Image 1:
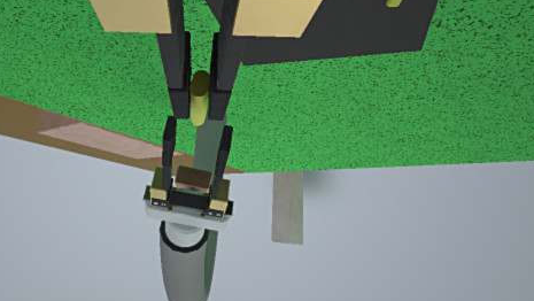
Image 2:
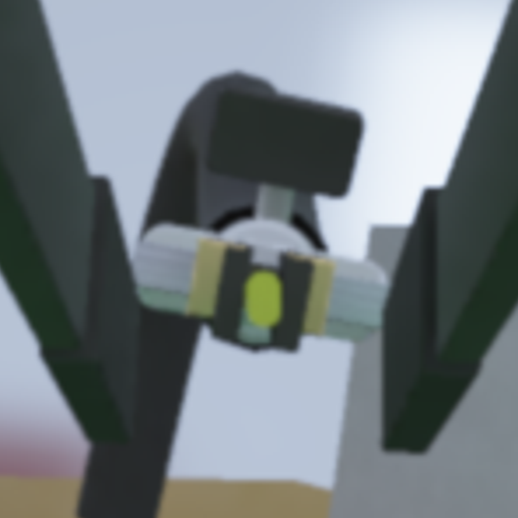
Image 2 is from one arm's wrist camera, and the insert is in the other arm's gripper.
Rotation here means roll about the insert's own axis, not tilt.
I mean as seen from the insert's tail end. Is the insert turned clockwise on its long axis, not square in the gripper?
Yes
